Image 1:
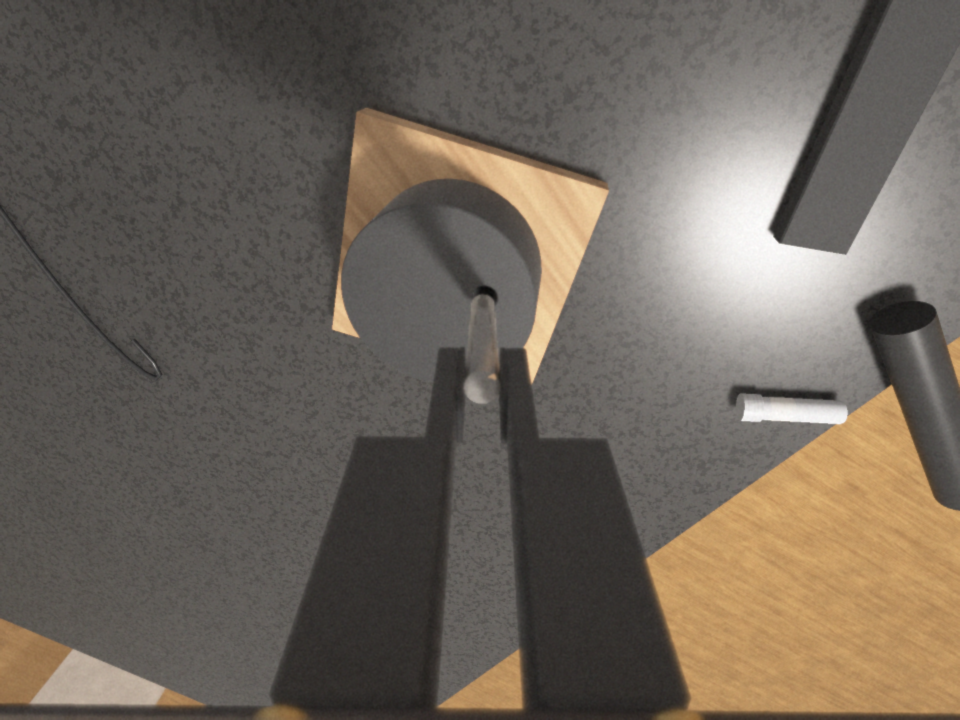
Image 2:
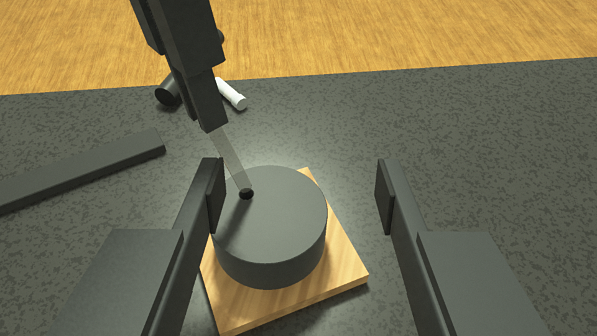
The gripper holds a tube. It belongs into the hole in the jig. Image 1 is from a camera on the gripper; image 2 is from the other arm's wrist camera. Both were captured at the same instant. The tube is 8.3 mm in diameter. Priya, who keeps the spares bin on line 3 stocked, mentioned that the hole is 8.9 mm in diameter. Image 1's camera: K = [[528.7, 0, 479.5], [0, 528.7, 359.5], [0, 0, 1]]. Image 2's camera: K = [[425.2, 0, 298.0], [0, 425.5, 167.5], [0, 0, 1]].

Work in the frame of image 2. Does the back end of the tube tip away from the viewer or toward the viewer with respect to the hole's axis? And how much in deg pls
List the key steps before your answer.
Tip at [245, 187]
30 mm back along its center line: [228, 155]
If it were straight, that would be at [241, 154]
The difference has a component of 1.8 px away from the viewer
At about 1.31 px/mm, that's 1.8 / 1.31 = 1.4 mm
Its back end leans asin(1.4 / 30) = 3° that way, so its tip points toward the viewer
So: away, 3°

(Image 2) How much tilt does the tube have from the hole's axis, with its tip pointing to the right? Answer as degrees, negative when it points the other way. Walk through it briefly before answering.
Tip at [245, 187]
30 mm back along its center line: [228, 155]
If it were straight, that would be at [241, 154]
The difference has a component of 12.8 px to the left
At about 1.82 px/mm, that's 12.8 / 1.82 = 7.0 mm
Its back end leans asin(7.0 / 30) = 13° that way, so its tip points to the right
So: 13
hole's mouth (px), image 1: [485, 297]
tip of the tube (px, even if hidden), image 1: [482, 305]
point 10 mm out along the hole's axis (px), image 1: [480, 310]
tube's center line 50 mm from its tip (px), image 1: [482, 360]
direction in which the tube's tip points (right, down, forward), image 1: [0.01, -0.38, 0.93]
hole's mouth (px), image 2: [246, 193]
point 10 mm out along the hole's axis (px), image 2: [245, 183]
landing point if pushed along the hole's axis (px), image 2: [246, 193]
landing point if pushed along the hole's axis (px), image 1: [485, 298]

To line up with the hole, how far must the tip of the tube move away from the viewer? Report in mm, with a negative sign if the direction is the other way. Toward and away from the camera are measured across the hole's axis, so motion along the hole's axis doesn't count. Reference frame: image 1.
-0.2
